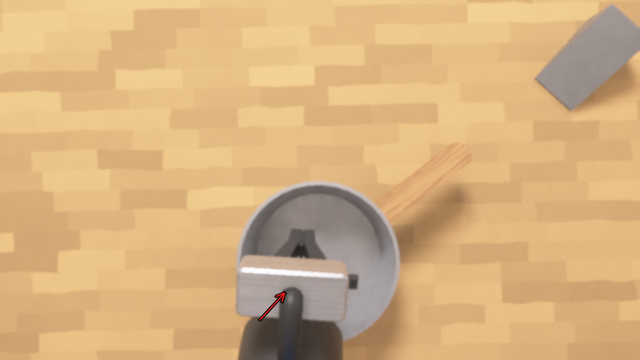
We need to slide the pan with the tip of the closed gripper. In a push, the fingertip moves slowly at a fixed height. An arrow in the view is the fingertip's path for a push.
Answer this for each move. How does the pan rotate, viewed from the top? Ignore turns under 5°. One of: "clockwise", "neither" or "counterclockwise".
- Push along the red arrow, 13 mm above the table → neither
